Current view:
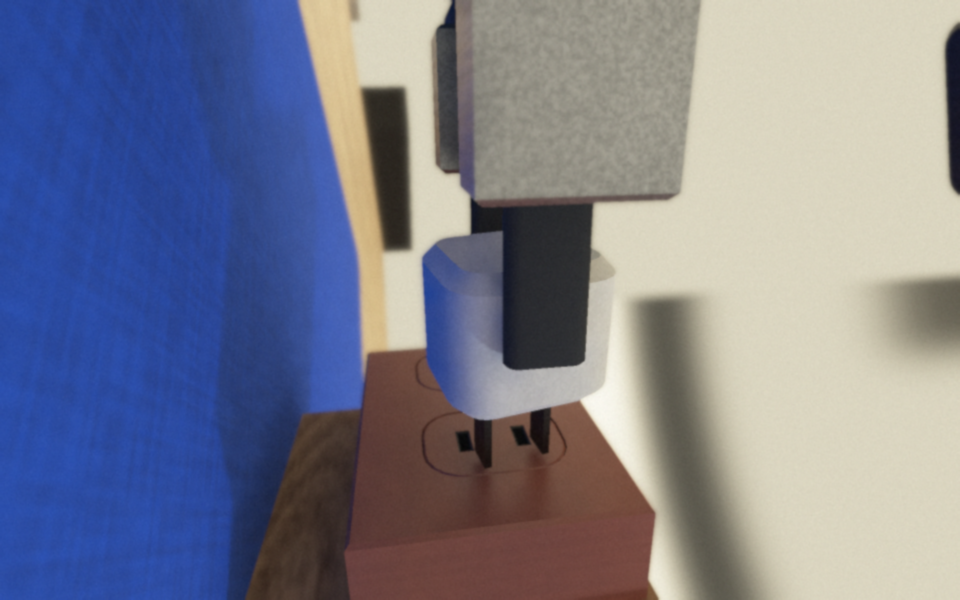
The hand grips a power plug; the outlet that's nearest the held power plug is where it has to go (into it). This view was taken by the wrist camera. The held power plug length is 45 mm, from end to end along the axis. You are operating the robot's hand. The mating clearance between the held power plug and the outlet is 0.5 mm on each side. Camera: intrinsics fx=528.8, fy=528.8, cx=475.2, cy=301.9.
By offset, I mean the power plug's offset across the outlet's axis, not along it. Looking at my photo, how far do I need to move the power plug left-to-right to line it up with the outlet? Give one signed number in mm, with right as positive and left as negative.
-4.1 mm
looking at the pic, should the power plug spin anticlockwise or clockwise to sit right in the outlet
clockwise
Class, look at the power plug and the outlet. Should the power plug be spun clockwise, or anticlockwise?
clockwise
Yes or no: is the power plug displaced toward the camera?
Yes
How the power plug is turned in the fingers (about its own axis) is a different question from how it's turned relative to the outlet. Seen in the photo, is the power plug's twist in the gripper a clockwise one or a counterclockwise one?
It's a counterclockwise twist.
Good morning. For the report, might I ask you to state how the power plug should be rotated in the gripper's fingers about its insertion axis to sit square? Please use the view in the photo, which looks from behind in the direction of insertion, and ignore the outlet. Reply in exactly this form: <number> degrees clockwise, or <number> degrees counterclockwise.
11 degrees clockwise
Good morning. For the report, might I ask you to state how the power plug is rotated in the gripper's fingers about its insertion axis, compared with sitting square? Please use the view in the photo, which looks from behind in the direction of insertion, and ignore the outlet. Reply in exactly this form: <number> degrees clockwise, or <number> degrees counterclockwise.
11 degrees counterclockwise
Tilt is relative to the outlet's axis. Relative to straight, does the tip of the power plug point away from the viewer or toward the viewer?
away
